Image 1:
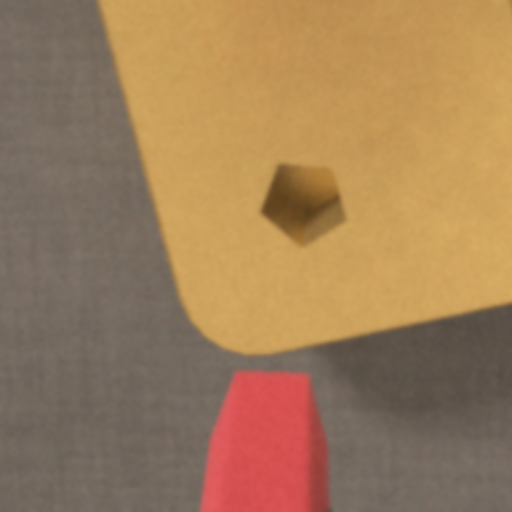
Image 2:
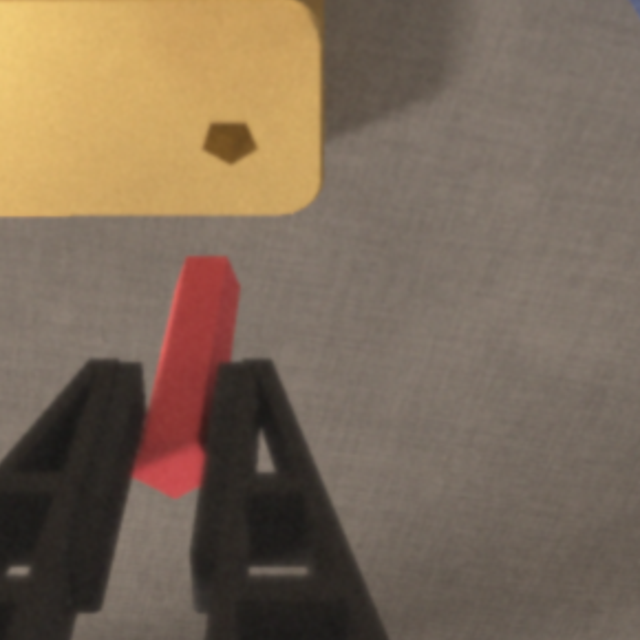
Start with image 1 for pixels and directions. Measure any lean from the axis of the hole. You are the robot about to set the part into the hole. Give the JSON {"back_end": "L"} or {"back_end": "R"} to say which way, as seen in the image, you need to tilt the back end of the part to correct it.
{"back_end": "L"}

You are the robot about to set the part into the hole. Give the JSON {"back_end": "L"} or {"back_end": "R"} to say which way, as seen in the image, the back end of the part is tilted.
{"back_end": "R"}

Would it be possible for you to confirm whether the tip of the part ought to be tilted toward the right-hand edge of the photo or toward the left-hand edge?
It ought to be tilted toward the right-hand edge.
